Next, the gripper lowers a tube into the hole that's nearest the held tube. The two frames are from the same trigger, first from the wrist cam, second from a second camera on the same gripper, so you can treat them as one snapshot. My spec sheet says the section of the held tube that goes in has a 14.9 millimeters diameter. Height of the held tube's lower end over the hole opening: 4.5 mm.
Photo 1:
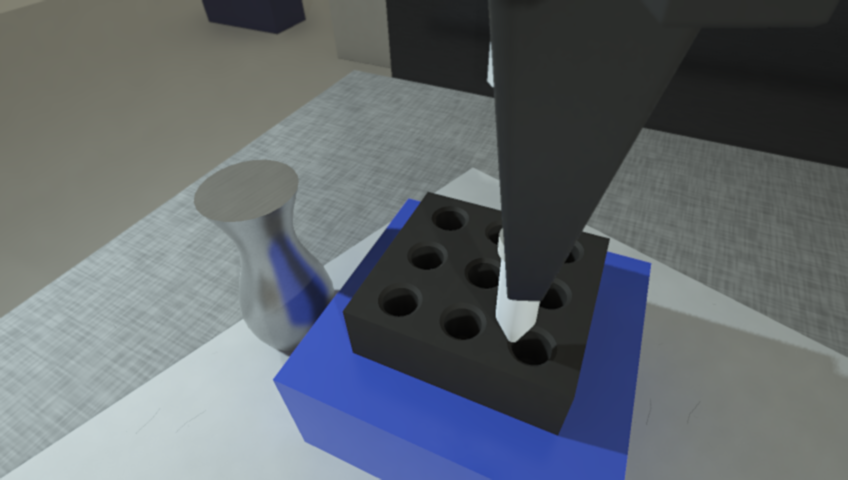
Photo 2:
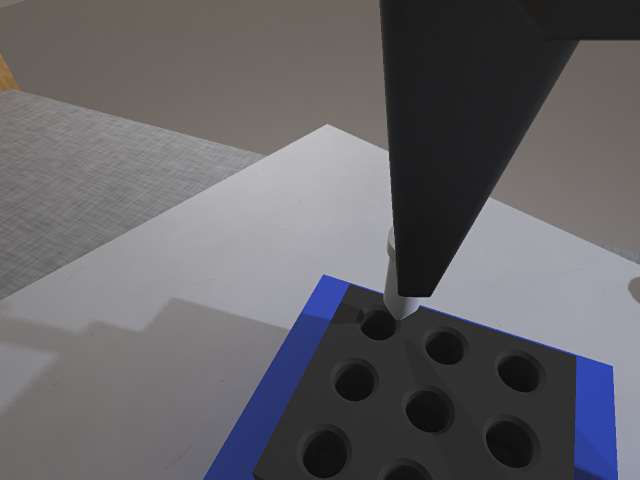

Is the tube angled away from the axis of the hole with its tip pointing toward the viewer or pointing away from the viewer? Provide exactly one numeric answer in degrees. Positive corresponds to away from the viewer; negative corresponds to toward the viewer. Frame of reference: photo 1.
-4.3
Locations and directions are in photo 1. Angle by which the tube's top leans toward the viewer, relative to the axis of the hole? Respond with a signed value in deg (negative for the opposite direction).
-4.3
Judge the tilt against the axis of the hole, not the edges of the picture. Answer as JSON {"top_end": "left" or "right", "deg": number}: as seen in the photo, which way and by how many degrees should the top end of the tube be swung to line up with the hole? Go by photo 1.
{"top_end": "right", "deg": 1.8}
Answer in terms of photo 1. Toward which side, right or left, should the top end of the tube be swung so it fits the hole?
right
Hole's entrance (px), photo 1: (532, 345)
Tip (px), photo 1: (512, 338)
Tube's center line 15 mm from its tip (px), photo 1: (516, 312)
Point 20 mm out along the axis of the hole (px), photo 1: (539, 314)
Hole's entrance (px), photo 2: (378, 322)
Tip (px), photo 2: (398, 316)
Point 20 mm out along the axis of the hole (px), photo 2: (381, 293)
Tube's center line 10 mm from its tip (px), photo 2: (400, 303)
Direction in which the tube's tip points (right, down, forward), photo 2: [0.03, 0.66, 0.75]
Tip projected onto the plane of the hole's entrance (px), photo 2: (397, 322)
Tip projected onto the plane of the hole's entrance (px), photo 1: (511, 344)
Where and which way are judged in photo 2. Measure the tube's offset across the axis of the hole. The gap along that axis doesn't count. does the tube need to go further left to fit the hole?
yes
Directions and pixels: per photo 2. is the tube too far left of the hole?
no
